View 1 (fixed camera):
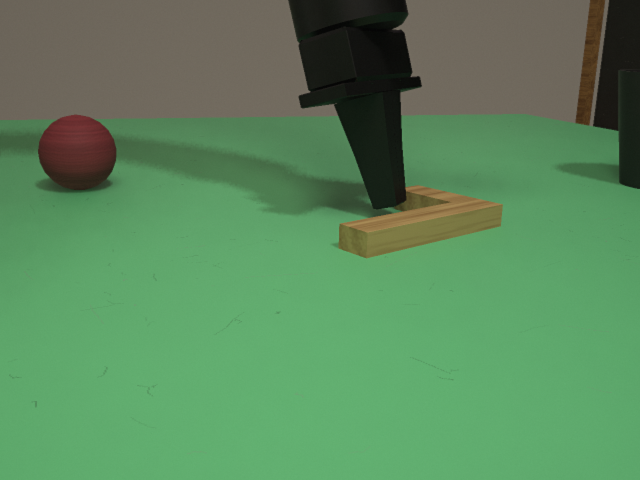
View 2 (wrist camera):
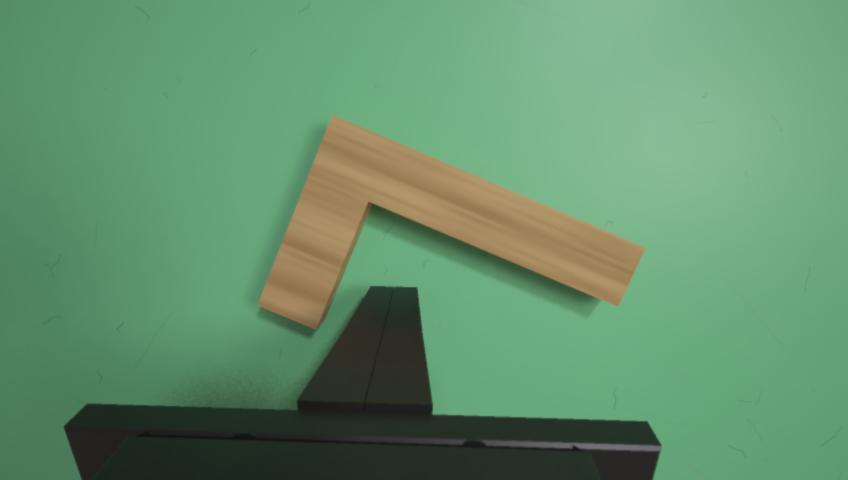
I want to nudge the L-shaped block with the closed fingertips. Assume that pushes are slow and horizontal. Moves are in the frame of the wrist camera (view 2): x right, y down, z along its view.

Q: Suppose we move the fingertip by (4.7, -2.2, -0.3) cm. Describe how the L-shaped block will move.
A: It slides, and turns counterclockwise by about 20° (seen from above).
